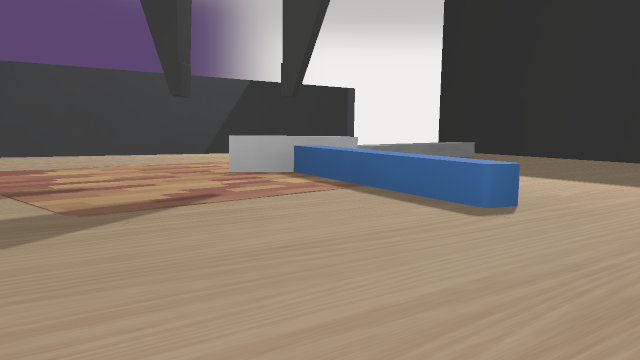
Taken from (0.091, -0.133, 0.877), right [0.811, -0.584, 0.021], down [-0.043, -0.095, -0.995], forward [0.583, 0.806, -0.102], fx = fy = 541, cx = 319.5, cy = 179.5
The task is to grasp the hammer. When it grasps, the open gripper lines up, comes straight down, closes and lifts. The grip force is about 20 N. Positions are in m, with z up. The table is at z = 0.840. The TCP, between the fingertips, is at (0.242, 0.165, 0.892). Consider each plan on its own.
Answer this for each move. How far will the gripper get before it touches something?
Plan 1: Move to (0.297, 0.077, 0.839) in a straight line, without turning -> About 0.072 m
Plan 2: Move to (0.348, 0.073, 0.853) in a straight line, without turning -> About 0.119 m
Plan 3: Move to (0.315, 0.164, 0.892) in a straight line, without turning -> All the way
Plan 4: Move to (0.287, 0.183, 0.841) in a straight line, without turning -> About 0.060 m
